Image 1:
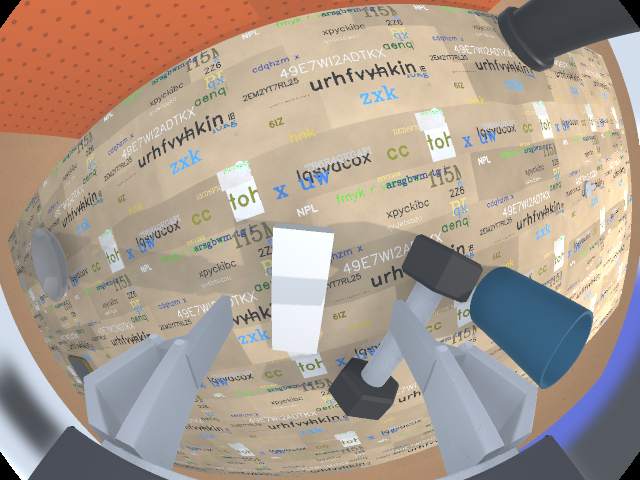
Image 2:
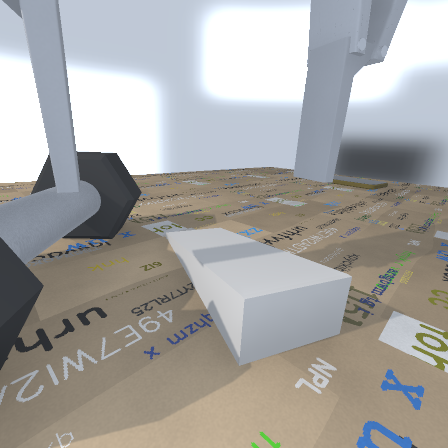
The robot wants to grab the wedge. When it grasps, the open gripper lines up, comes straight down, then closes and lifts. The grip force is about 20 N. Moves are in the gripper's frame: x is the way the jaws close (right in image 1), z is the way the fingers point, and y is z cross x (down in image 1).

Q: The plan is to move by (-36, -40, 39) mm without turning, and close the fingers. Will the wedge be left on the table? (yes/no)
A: no

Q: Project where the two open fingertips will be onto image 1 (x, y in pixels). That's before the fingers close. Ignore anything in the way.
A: (202, 239) and (336, 242)

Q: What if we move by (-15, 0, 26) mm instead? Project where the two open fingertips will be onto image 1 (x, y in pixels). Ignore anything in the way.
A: (224, 293) and (362, 298)

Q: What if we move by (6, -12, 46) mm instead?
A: (255, 272) and (384, 274)

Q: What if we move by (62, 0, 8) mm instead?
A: (325, 310) and (461, 304)

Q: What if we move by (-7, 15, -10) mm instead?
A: (221, 336) and (382, 341)

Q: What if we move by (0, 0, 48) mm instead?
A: (249, 284) and (375, 287)

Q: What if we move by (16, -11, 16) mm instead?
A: (258, 288) and (407, 289)

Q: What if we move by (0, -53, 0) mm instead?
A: (225, 232) and (402, 237)
